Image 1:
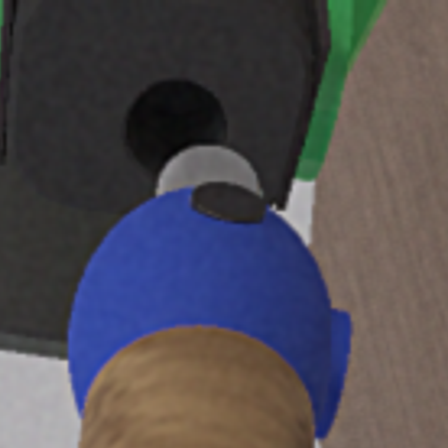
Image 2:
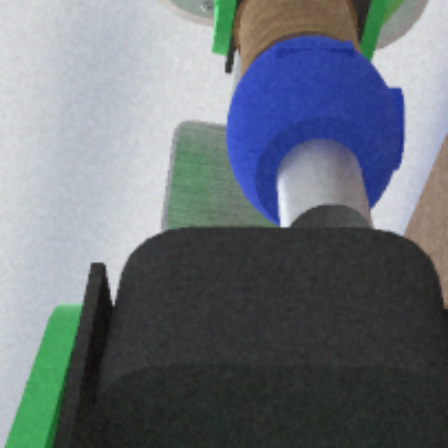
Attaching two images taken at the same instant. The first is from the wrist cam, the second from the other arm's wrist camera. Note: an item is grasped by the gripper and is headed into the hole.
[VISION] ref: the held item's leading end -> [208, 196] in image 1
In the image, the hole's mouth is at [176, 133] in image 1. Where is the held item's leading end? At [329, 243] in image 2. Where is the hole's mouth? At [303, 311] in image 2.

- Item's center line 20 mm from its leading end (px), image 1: [204, 289]
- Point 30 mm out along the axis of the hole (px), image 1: [177, 278]
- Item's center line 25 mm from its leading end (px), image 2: [314, 151]
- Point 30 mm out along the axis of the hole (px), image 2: [300, 171]
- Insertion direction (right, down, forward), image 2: [-0.02, 0.71, -0.71]
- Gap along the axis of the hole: 14.3 mm
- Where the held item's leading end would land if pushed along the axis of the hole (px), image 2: [332, 317]
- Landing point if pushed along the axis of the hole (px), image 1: [206, 131]
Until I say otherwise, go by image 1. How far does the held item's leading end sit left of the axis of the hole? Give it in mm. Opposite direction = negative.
-3.5
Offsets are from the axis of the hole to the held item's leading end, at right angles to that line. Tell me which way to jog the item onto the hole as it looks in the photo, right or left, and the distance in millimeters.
Left, 3.5 millimeters
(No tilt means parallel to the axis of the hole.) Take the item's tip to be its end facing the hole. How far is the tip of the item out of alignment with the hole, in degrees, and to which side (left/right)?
2 degrees, right
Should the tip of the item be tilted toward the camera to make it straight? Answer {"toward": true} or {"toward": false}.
{"toward": true}
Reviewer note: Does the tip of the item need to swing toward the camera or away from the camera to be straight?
The tip needs to swing 4° toward the camera.
